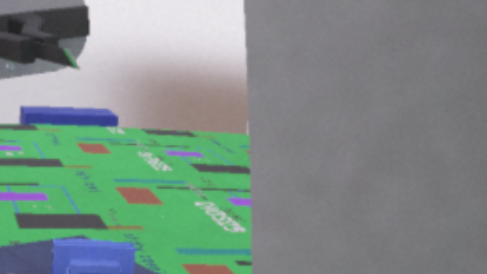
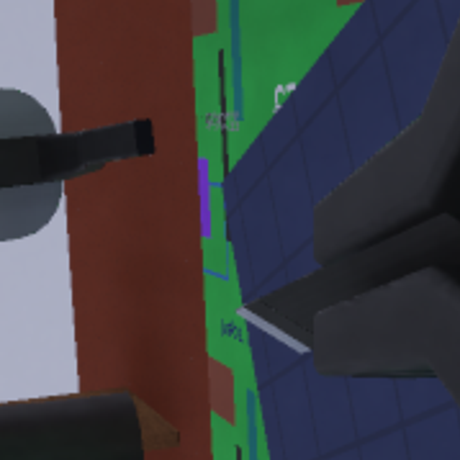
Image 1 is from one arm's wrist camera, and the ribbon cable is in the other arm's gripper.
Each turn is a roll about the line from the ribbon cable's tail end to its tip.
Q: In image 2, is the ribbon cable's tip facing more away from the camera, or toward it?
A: away

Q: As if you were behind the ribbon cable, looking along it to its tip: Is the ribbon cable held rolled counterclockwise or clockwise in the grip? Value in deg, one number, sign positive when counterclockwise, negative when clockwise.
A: -29

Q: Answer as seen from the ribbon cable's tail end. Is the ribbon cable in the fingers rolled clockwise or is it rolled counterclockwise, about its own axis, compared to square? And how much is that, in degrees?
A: clockwise, 29°

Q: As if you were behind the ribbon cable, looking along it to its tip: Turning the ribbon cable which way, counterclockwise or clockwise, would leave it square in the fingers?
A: counterclockwise
